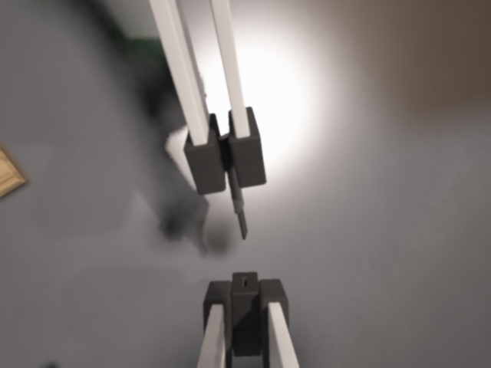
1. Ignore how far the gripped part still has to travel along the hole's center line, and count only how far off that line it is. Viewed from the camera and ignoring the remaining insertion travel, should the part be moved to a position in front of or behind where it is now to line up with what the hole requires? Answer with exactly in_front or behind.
in_front
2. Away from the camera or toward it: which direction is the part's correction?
Toward the camera.
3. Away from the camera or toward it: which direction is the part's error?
Away from the camera.
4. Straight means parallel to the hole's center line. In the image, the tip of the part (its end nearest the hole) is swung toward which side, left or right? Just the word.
right
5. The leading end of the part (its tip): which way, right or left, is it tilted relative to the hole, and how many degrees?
Right, 8°
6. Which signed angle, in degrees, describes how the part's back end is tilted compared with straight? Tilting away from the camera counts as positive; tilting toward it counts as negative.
-14°
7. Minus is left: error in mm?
0.6 mm
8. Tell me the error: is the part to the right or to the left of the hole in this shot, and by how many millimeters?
To the right, 0.6 millimeters
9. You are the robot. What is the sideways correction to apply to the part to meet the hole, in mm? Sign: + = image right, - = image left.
-0.6 mm
